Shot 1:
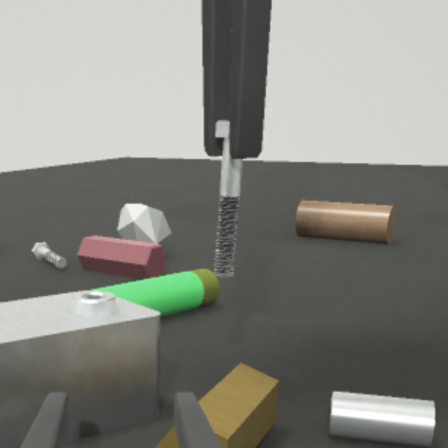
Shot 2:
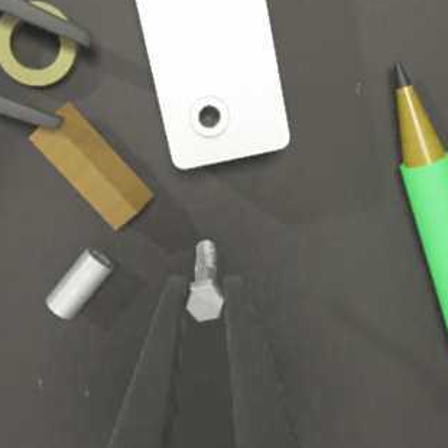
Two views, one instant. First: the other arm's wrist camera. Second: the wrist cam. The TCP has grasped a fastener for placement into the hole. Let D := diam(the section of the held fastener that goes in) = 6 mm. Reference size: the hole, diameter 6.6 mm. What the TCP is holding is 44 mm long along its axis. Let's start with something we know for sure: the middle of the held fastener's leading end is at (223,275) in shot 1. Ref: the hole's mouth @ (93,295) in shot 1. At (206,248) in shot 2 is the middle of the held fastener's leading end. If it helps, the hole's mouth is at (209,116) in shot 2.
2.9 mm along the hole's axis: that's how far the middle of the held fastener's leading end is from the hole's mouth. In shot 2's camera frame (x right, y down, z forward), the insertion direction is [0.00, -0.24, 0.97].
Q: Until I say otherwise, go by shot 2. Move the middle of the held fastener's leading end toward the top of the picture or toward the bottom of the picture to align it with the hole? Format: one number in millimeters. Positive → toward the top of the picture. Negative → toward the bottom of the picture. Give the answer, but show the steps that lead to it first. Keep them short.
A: Tip at (206,248), hole at (209,116)
Gap along the axis ≈ 2.9 mm
Pushed straight in, it lands at (206,246)
Its miss has a component of 129.3 px toward the bottom of the picture
Scale that way ≈ 3.19 px/mm
Offset = 129.3 / 3.19 = 40.5 mm
Final answer: +40.5

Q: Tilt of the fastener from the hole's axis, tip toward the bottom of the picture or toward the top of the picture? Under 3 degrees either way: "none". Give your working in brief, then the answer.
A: Tip at (206,248)
30 mm back along its center line: (205,284)
If it were straight, that would be at (206,280)
The difference has a component of 4.0 px toward the bottom of the picture
At about 3.54 px/mm, that's 4.0 / 3.54 = 1.1 mm
Its back end leans asin(1.1 / 30) = 2° that way, so its tip points toward the top of the picture
Final answer: none
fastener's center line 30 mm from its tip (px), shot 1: (231,171)
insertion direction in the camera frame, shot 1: [0.00, 0.96, 0.28]
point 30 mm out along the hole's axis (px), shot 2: (209,126)
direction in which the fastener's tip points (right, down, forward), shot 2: [0.01, -0.28, 0.96]
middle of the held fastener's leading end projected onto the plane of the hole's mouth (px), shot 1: (223,284)
